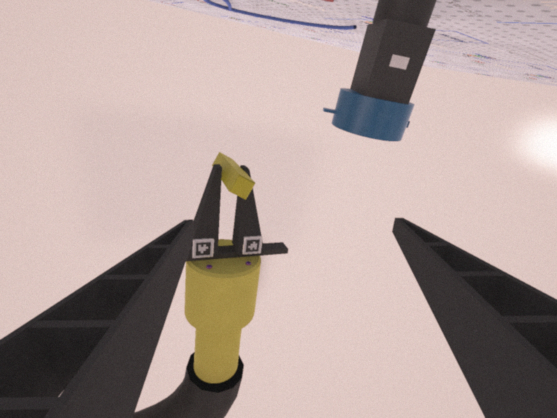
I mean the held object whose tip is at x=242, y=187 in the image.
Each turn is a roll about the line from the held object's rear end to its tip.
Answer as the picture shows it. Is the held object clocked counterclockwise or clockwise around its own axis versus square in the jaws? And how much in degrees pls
Clockwise, 25.5 degrees
